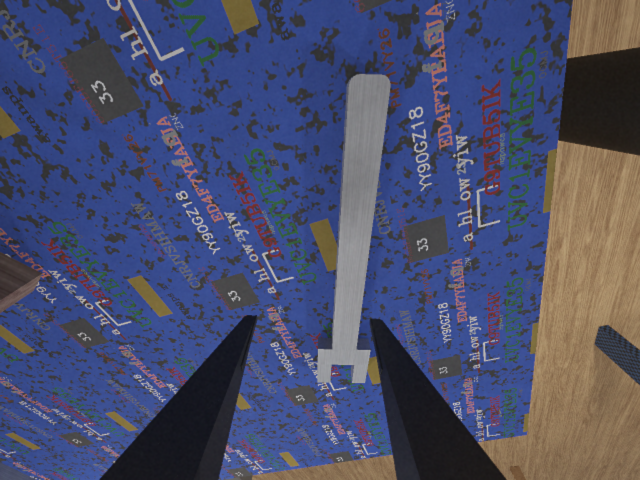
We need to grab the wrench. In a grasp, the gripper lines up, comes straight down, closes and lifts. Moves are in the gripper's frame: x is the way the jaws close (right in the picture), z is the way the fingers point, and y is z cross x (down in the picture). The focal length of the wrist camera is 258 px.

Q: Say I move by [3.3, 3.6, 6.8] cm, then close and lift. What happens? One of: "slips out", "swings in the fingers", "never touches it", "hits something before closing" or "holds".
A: holds

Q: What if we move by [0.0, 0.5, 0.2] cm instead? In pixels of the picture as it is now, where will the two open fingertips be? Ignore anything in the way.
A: [258, 321] and [367, 324]

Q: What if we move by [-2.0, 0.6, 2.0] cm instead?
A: [233, 301] and [332, 304]

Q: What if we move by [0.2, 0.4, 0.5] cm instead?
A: [263, 316] and [371, 319]
